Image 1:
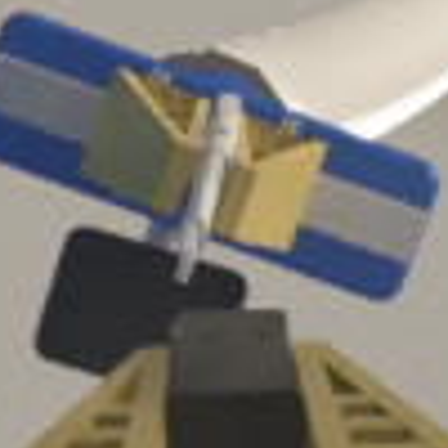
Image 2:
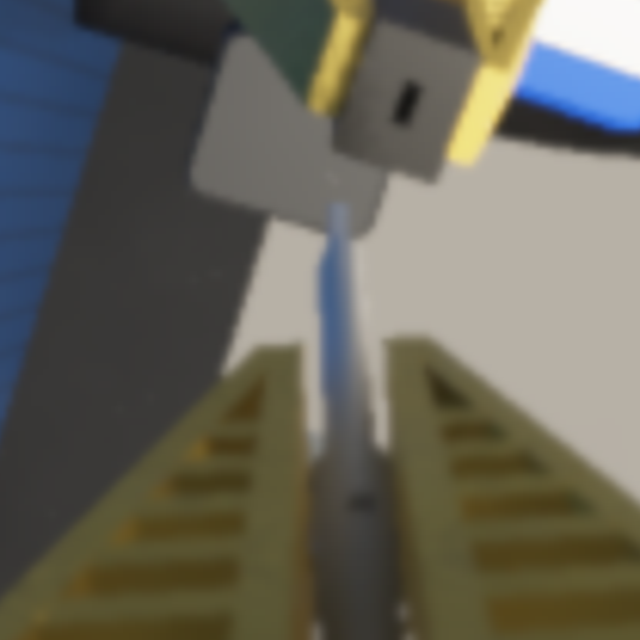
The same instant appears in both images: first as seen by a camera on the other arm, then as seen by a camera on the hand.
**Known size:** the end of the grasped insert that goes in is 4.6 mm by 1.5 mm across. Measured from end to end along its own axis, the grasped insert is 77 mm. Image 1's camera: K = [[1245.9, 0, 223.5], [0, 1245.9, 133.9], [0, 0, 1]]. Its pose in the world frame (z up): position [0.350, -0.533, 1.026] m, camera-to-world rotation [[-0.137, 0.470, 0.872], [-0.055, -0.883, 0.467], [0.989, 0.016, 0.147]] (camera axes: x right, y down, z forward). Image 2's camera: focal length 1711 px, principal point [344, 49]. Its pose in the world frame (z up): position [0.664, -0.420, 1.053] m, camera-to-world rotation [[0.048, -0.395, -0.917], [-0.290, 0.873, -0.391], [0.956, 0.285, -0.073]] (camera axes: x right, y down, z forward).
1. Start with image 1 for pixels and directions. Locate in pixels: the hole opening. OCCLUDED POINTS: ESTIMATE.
[233, 378]
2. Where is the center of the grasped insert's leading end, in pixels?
[184, 266]
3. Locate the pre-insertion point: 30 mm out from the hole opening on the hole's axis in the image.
[230, 308]
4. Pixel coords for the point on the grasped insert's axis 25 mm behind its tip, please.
[202, 201]
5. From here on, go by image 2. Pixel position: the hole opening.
[406, 104]
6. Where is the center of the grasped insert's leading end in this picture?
[336, 221]
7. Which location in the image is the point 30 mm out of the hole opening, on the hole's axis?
[418, 185]
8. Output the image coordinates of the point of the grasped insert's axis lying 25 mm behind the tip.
[345, 374]
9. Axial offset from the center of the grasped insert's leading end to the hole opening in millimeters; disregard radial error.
29 mm
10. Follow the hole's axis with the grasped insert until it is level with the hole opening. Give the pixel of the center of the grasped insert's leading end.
[336, 139]
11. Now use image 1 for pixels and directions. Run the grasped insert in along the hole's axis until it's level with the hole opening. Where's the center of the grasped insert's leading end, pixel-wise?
[178, 325]
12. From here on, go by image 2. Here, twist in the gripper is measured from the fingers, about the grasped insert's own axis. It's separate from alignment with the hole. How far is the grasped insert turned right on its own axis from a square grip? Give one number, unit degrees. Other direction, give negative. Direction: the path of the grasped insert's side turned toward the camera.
8.8
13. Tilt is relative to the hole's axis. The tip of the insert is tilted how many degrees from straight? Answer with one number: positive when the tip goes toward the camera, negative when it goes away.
+11.7°
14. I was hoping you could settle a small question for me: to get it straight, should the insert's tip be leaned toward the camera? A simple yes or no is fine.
No
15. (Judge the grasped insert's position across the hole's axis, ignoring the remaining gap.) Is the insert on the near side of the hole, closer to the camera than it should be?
No
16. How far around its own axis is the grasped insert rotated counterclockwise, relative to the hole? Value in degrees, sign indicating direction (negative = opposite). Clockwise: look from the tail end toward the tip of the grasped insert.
14.1
